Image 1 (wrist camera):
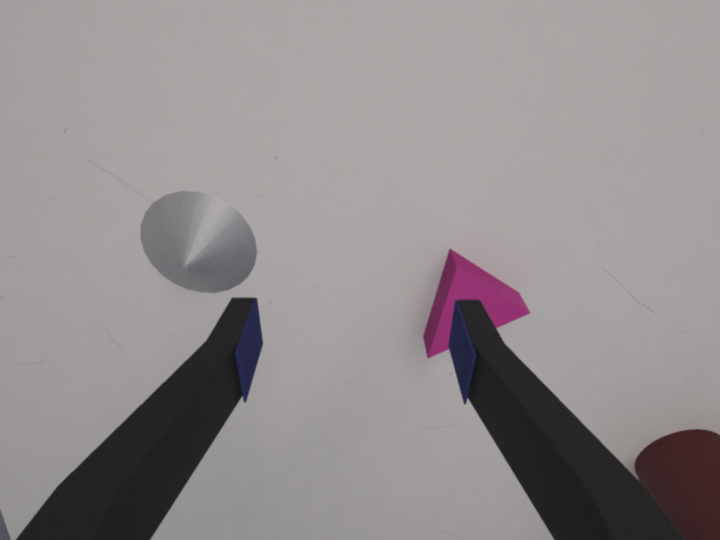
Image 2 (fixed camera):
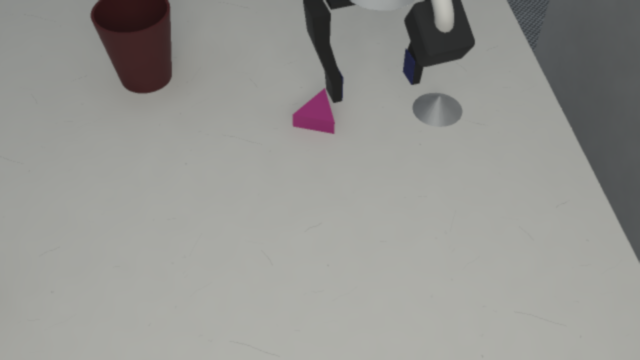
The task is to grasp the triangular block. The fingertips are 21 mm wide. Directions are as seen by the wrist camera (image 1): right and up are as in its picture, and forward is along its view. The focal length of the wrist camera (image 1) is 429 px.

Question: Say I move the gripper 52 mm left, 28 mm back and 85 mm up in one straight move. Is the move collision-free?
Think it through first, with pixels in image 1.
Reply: Path of the gripper's tip: (356, 322) to (186, 55)
Height above the table: 45 mm to 25 mm
Nothing is in the way.
Answer: Yes.

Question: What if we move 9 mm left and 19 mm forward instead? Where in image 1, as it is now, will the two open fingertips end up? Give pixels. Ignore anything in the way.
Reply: (250, 315) and (420, 317)

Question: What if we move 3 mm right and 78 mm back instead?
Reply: (180, 370) and (553, 373)
